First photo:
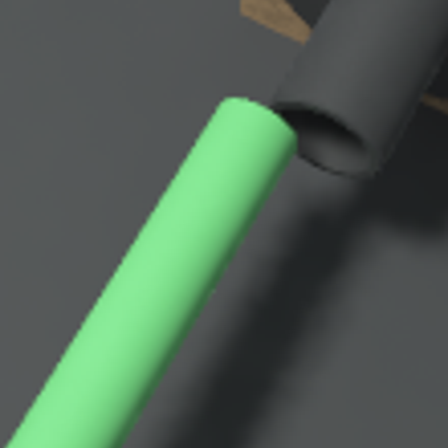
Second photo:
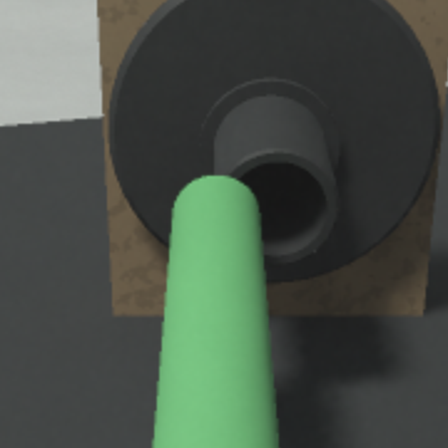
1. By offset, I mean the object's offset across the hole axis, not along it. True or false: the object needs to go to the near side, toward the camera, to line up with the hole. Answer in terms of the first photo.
True

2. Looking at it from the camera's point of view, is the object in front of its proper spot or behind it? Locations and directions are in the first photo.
behind

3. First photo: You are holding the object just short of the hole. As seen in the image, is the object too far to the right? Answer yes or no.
No

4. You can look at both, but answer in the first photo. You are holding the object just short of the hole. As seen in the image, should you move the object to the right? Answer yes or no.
Yes

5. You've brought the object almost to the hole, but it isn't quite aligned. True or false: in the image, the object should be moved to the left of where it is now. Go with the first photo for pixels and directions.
False
